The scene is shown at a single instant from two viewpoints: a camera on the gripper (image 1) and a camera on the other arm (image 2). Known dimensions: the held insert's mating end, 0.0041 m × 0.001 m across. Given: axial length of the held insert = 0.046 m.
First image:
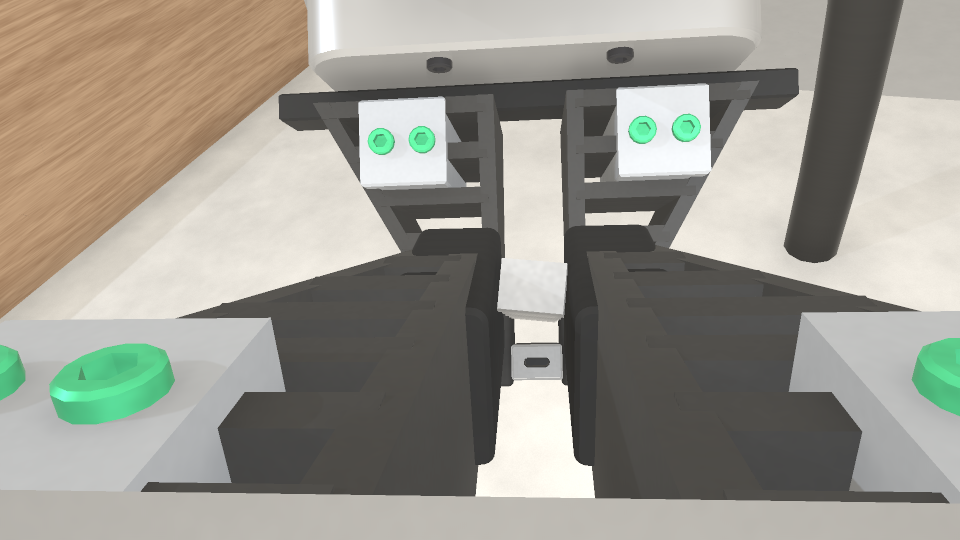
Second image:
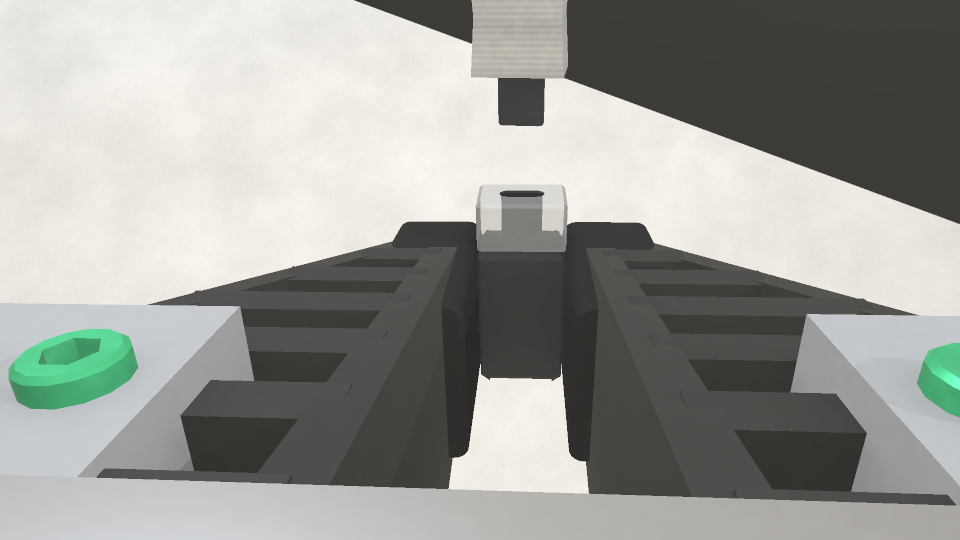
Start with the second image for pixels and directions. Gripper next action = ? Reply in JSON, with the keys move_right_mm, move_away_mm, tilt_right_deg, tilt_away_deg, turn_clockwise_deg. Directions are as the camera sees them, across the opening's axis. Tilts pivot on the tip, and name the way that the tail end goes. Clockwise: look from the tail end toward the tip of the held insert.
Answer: {"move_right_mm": 0.1, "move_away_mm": 10.9, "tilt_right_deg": 0, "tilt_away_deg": 0, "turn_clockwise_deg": -6}
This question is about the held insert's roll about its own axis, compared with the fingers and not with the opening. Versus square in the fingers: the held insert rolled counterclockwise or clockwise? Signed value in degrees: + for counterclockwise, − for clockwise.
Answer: -6
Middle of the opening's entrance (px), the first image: (536, 362)
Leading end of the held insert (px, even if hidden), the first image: (535, 304)
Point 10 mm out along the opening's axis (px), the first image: (536, 365)
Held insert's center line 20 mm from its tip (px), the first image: (534, 298)
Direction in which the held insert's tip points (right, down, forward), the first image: [0.08, 0.09, 0.99]
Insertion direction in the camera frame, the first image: [0.08, 0.09, 0.99]
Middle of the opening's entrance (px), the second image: (521, 193)
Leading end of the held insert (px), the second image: (521, 124)
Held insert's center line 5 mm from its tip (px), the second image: (521, 66)
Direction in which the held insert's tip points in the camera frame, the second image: [0.02, 0.88, 0.47]
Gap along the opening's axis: 0.0106 m
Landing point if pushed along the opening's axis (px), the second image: (520, 233)
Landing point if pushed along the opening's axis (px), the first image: (535, 306)
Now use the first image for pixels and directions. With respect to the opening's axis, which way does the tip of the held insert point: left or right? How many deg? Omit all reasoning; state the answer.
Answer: 0°
